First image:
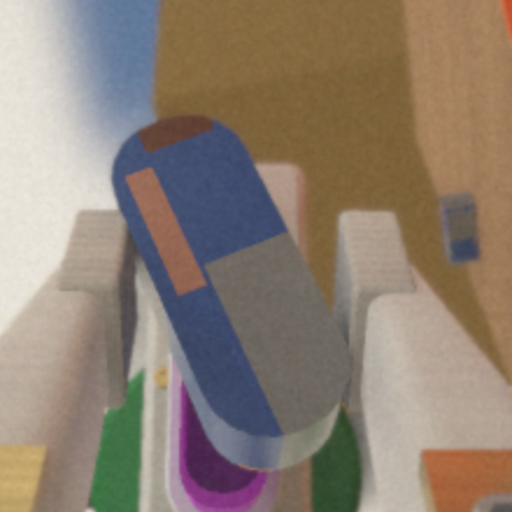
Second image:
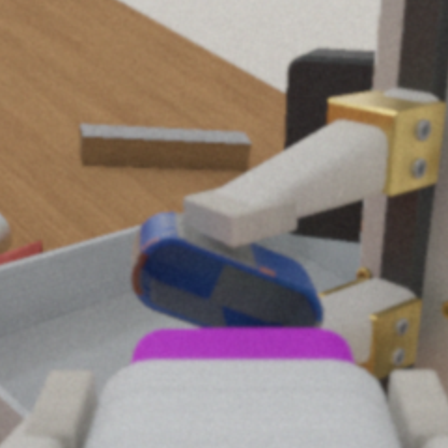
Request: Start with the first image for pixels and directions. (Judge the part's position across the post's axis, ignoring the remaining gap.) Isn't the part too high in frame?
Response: Yes

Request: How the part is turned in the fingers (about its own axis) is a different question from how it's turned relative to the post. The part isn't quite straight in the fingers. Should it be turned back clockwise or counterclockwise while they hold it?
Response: It should be turned back clockwise, 24 degrees.

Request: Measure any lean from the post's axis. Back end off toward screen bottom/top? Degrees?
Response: Toward screen top, 6°

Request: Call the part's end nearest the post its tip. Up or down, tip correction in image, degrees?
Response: Up 6°

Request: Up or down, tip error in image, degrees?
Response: Down 6°

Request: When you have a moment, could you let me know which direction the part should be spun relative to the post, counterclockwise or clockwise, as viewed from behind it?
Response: Clockwise

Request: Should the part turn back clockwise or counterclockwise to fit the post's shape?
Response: clockwise
